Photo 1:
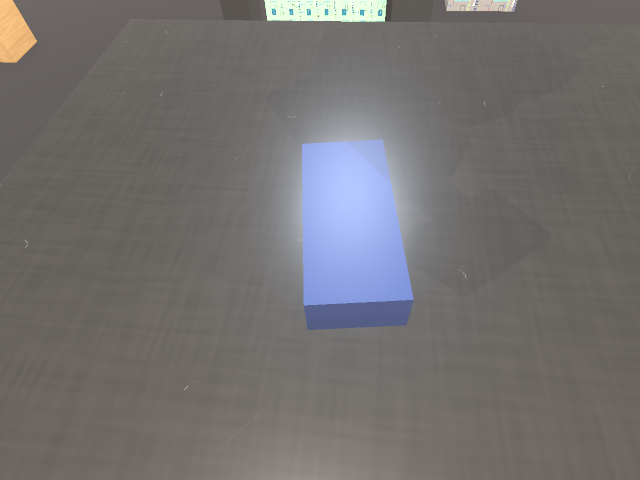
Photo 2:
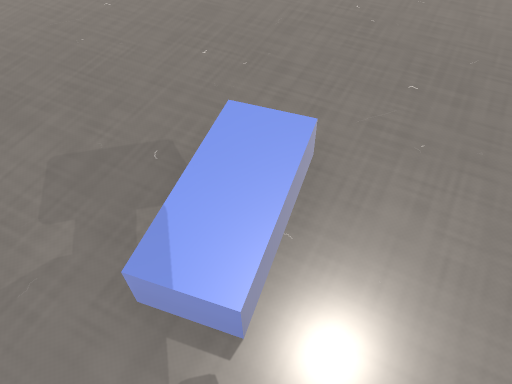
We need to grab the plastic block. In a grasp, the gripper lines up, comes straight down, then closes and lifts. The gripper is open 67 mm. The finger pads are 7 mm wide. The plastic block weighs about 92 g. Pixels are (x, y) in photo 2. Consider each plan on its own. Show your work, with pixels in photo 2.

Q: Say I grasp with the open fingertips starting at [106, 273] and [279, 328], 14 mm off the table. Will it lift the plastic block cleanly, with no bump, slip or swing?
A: Way in: clear.
The fingers overlap it by 10 mm from their tips.
Width at the pads: 43 mm
Once gripped, the pads press on it head-on.
Weight: about 92 g
Center of mass: [235, 202], 48 mm horizontally from the middle of where it's gripped
The pads can hold that.
Answer: Yes.

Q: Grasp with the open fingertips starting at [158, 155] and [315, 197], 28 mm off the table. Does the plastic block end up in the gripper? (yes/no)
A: Way in: clear.
Between the pads: nothing. They close 4 mm short of it.
Answer: no

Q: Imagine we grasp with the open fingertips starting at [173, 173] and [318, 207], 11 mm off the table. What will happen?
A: Way in: clear.
The fingers overlap it by 13 mm from their tips.
Width at the pads: 44 mm
Once gripped, the pads press on it head-on.
Weight: about 92 g
Center of mass: [235, 202], 8 mm horizontally from the middle of where it's gripped
The pads can hold that.
Answer: It's held firmly, and lifts cleanly.

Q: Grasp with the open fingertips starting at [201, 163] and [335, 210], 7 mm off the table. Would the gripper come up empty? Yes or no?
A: Way in: clear.
The fingers overlap it by 17 mm from their tips.
Width at the pads: 43 mm
Once gripped, the pads press on it head-on.
Weight: about 92 g
Center of mass: [235, 202], 18 mm horizontally from the middle of where it's gripped
The pads can hold that.
Answer: No

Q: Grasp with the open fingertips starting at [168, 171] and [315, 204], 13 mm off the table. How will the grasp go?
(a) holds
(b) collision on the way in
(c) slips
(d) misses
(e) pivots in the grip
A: Way in: clear.
The fingers overlap it by 11 mm from their tips.
Width at the pads: 44 mm
Once gripped, the pads press on it head-on.
Weight: about 92 g
Center of mass: [235, 202], 8 mm horizontally from the middle of where it's gripped
The pads can hold that.
Answer: a

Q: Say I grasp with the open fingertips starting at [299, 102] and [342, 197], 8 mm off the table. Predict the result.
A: Way in: clear.
The fingers overlap it by 16 mm from their tips.
They meet a corner or a slope.
That's too steep for friction to hold.
Answer: It slips out as the fingers close.

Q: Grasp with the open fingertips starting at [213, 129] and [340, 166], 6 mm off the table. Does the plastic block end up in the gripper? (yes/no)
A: Way in: clear.
The fingers overlap it by 17 mm from their tips.
Width at the pads: 43 mm
Once gripped, the pads press on it head-on.
Weight: about 92 g
Center of mass: [235, 202], 42 mm horizontally from the middle of where it's gripped
The pads can hold that.
Answer: yes

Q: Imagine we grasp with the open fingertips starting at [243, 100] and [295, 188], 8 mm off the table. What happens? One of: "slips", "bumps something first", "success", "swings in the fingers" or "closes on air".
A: Way in: a finger hits the plastic block at [291, 167].
Answer: bumps something first
